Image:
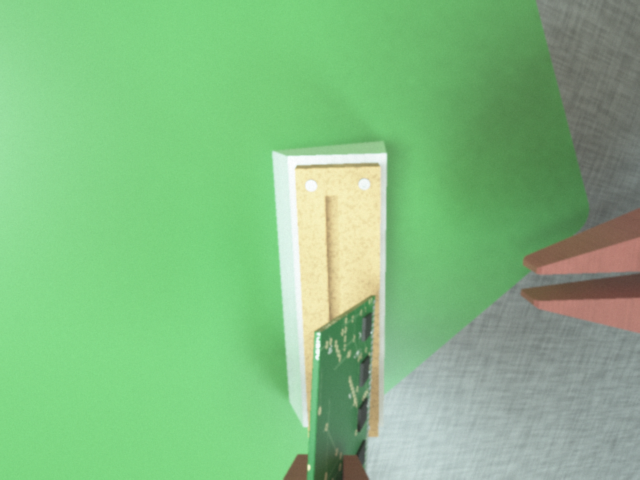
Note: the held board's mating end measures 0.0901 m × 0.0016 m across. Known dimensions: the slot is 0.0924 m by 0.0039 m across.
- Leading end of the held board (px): [366, 422]
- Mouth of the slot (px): [334, 317]
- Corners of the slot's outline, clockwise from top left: [325, 196], [336, 196], [342, 418], [332, 418]
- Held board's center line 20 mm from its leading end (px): [353, 448]
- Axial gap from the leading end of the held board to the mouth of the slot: 20.3 mm
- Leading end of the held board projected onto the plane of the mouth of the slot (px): [363, 386]

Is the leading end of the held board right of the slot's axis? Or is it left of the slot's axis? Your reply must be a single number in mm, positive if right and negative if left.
9.8

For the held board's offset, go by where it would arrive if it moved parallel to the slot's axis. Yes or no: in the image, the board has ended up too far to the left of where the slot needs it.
No

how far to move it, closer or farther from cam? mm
closer, 30.9 mm

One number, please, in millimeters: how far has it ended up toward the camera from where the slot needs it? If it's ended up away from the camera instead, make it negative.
-30.9 mm

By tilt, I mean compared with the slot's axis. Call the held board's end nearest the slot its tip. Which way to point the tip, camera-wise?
Toward the camera.

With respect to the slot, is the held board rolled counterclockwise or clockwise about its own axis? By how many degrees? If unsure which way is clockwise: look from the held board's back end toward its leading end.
2 deg clockwise

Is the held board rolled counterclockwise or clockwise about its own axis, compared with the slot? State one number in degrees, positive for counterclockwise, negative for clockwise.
-2

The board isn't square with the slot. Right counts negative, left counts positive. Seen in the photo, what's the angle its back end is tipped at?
15°

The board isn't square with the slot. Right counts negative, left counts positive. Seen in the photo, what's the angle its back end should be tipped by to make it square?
-15°
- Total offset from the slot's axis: 32.5 mm
